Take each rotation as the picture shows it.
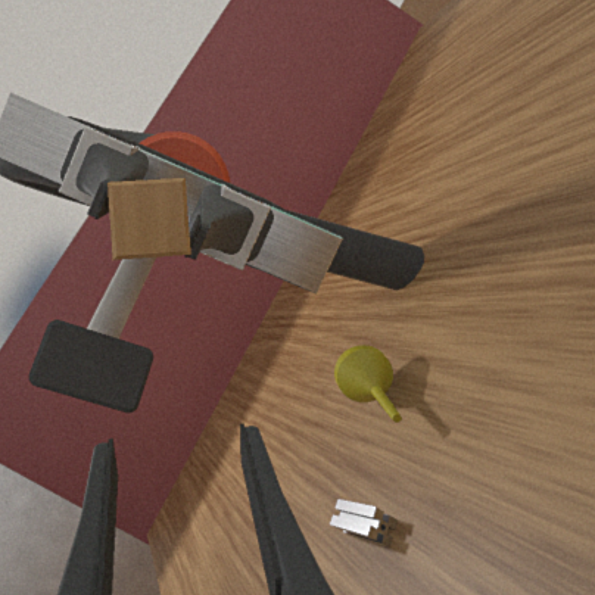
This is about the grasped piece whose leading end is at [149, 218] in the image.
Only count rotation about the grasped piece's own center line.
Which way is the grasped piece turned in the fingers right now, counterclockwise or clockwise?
counterclockwise
